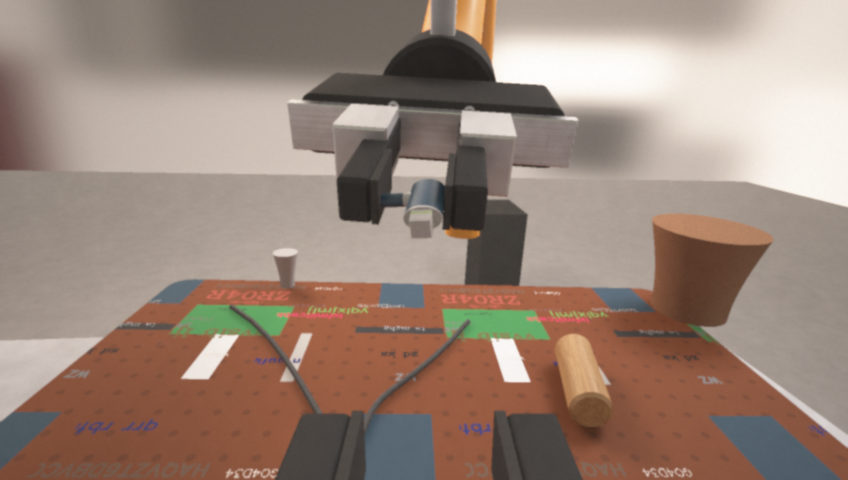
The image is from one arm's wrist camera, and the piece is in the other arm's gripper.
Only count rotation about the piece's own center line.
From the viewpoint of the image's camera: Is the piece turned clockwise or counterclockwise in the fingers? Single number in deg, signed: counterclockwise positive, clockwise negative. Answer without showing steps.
7
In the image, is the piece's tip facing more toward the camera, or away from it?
Toward
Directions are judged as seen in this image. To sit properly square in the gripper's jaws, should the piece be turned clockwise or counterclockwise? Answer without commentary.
Clockwise
